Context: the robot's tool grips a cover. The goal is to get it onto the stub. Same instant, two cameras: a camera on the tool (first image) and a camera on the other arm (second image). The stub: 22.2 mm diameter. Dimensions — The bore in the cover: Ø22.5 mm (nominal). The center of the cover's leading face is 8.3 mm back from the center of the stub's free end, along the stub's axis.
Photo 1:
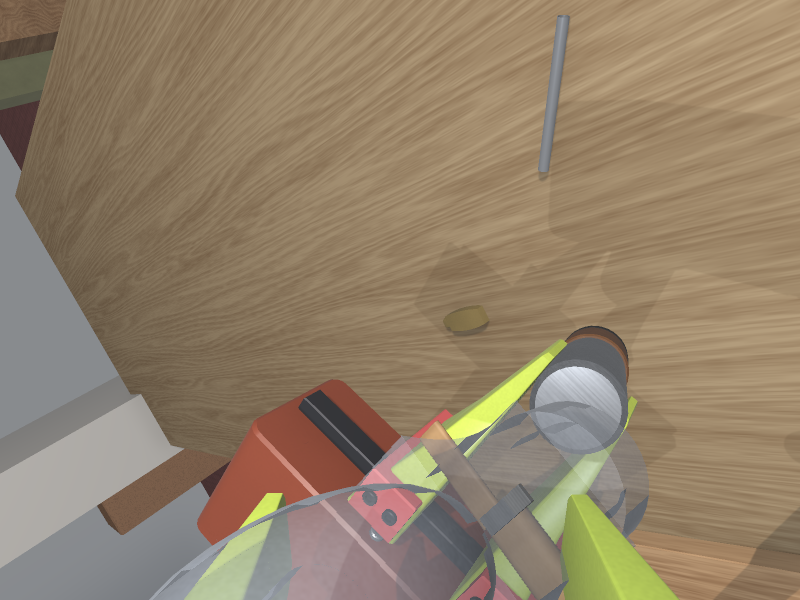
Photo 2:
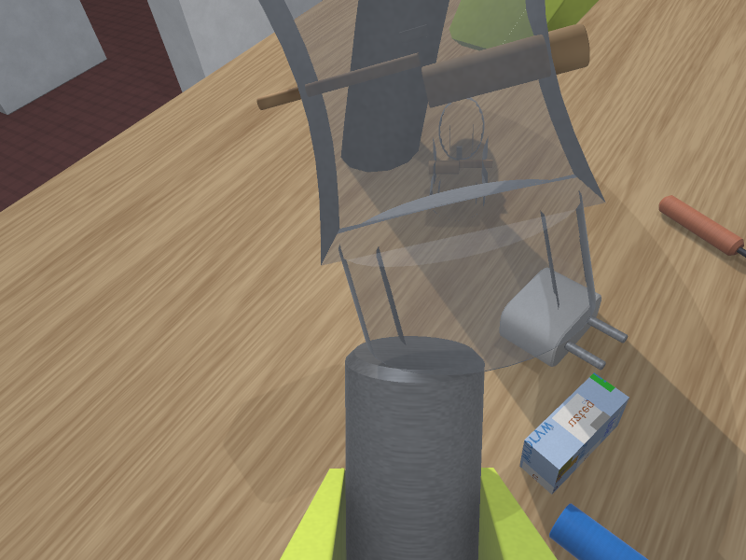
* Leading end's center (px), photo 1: (574, 473)
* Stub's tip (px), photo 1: (577, 408)
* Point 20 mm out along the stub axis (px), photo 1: (570, 427)
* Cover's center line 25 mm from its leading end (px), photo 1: (520, 506)
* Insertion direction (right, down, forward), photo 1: [0.34, -0.03, 0.94]
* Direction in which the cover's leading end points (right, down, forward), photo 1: [0.62, -0.02, 0.78]
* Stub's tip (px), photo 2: (414, 351)
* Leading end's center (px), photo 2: (475, 313)
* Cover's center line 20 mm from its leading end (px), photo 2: (445, 175)
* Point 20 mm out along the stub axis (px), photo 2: (416, 225)
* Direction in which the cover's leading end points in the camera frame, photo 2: [0.26, 0.90, 0.34]
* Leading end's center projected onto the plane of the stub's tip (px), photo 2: (473, 371)
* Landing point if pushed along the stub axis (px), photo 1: (576, 463)
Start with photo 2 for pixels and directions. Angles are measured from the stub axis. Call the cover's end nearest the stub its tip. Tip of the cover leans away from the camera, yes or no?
Yes
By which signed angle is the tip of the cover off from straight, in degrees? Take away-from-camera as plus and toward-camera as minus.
+14°
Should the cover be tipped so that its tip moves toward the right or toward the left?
Its tip should move toward the left.
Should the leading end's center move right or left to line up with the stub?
Left
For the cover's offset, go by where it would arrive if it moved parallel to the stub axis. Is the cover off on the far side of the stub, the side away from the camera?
No
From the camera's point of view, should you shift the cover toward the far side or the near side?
The far side
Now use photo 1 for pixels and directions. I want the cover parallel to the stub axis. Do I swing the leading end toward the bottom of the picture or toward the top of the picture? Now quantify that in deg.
0°
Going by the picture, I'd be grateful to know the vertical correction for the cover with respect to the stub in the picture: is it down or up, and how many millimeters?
Up, 12.7 mm
